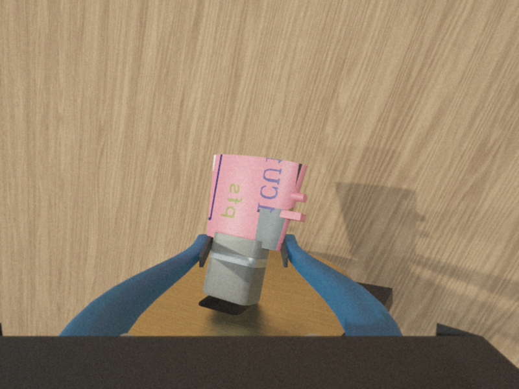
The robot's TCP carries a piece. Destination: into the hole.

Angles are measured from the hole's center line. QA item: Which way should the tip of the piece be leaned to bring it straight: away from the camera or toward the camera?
The tip should be leaned 15° away from the camera.
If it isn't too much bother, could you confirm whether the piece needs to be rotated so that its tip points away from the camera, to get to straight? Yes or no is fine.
Yes
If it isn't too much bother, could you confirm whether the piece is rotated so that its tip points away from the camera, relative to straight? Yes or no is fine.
No
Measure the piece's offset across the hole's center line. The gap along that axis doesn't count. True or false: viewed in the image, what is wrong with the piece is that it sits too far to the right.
True
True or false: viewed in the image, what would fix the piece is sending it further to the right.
False
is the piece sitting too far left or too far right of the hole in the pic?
too far right
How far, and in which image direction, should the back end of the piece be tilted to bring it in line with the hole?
17° to the left
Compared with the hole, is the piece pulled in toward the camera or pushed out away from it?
Pulled in
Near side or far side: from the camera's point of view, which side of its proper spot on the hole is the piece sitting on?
Near side
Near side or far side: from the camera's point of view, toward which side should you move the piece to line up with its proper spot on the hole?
Far side
